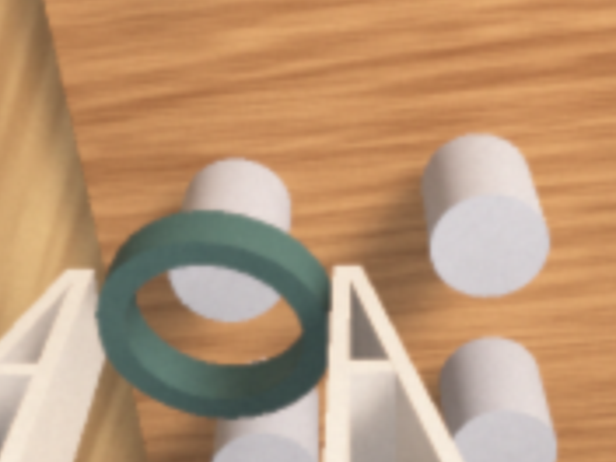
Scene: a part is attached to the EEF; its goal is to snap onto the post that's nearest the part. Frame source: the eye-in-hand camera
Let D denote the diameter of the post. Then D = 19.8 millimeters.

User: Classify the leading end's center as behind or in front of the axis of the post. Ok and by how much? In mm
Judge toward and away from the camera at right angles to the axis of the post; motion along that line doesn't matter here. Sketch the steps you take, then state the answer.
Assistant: Leading end at (221, 301), post at (228, 272)
Gap along the axis ≈ 17.3 mm
Pushed straight on, it lands at (229, 245)
Its miss has a component of 27.1 px toward the viewer
Scale that way ≈ 5.14 px/mm
Offset = 27.1 / 5.14 = 5.3 mm
Final answer: 5.3 mm in front
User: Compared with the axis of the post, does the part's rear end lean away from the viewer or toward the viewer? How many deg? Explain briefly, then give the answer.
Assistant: Leading end at (221, 301)
10 mm back along its center line: (210, 345)
If it were straight, that would be at (217, 337)
The difference has a component of 9.6 px away from the viewer
At about 5.61 px/mm, that's 9.6 / 5.61 = 1.7 mm
Its rear end leans asin(1.7 / 10) = 10° that way, so its leading end points toward the viewer
Final answer: 10° away
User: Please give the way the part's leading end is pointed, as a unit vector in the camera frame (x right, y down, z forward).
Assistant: [0.09, -0.60, 0.80]
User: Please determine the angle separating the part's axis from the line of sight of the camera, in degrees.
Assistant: 43
